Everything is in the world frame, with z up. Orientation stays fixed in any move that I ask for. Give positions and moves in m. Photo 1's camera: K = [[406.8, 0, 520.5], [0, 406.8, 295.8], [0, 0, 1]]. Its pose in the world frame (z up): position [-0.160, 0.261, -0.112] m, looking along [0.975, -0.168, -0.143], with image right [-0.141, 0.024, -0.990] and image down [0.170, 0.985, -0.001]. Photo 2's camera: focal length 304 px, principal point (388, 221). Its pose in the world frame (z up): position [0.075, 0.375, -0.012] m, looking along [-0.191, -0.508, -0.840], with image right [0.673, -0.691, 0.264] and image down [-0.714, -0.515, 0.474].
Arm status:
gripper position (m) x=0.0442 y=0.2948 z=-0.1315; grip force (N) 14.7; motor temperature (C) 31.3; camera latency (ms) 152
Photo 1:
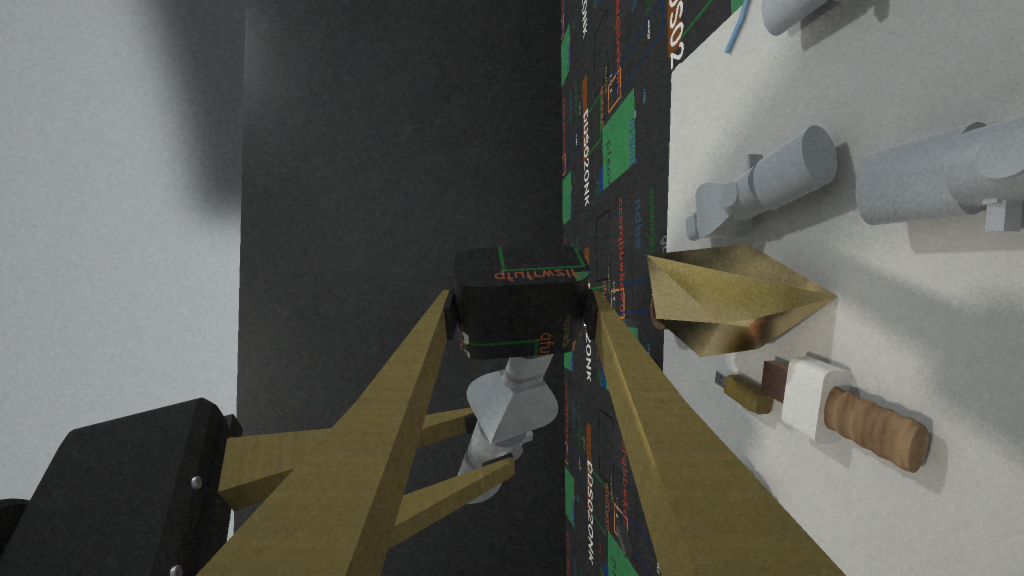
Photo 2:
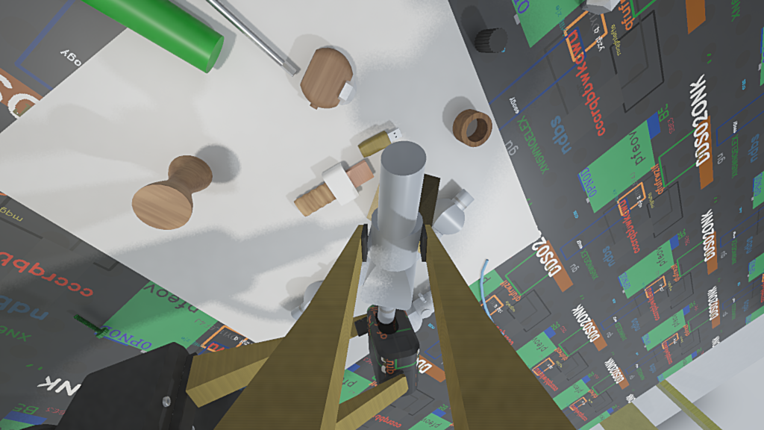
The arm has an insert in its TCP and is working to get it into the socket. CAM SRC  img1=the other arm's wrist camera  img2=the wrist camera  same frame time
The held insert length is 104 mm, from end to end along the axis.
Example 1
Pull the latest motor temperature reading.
31.3 C
